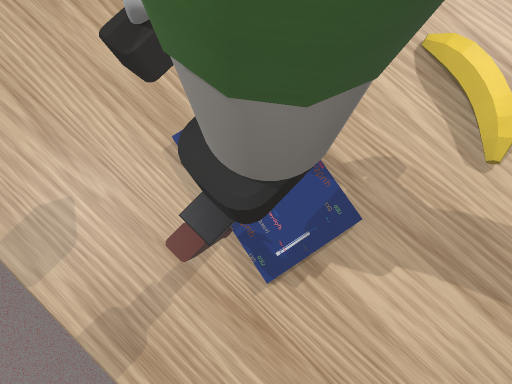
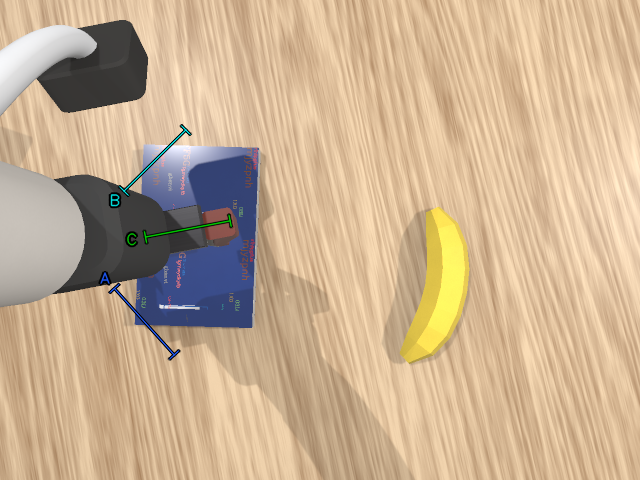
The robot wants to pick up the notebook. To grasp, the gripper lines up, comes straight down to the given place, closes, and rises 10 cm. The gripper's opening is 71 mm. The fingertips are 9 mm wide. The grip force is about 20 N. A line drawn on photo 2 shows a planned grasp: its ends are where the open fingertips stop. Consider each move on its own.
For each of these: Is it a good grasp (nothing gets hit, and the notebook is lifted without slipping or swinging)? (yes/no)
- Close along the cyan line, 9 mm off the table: no
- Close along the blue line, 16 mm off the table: no
